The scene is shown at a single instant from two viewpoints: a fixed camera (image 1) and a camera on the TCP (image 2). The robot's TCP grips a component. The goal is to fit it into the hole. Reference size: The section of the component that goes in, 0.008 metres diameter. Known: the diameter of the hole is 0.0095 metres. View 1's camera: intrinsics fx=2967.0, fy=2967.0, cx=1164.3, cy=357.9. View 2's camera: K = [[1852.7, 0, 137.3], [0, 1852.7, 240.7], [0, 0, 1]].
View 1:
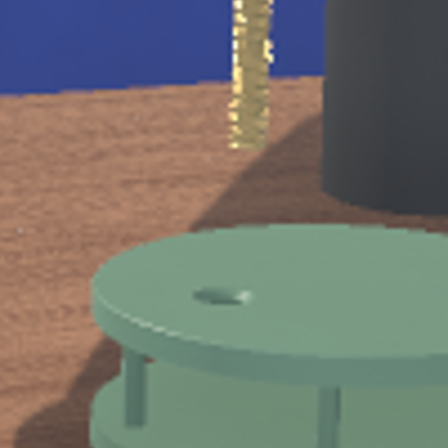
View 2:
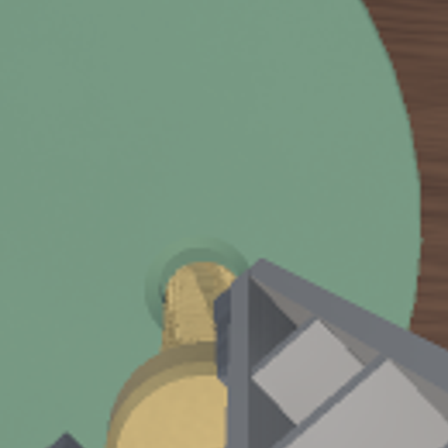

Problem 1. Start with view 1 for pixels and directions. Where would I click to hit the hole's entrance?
[223, 296]
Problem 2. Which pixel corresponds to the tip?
[248, 146]
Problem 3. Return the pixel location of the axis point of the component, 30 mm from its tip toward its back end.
[252, 8]
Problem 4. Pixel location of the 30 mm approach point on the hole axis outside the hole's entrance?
[226, 164]
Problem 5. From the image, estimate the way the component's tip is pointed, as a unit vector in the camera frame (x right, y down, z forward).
[-0.11, 0.96, 0.25]
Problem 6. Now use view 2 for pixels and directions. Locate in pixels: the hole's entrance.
[199, 289]
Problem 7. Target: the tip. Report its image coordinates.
[204, 298]
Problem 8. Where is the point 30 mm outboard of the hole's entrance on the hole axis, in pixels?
[206, 355]
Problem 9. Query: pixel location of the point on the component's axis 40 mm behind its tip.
[206, 426]
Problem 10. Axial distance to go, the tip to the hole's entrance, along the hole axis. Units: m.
0.0357 m
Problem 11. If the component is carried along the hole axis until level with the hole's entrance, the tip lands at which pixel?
[196, 229]
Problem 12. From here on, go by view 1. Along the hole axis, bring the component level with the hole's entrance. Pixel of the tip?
[244, 304]
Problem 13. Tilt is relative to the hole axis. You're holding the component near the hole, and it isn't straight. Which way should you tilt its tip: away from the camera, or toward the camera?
away
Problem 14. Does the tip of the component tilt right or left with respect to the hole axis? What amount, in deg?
0°
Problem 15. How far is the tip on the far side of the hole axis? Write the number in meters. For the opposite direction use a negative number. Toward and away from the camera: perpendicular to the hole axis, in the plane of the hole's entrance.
-0.0057
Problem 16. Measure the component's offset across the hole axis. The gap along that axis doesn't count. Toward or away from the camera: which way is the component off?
Toward the camera
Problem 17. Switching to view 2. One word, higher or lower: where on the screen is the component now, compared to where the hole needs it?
higher
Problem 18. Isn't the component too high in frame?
Yes
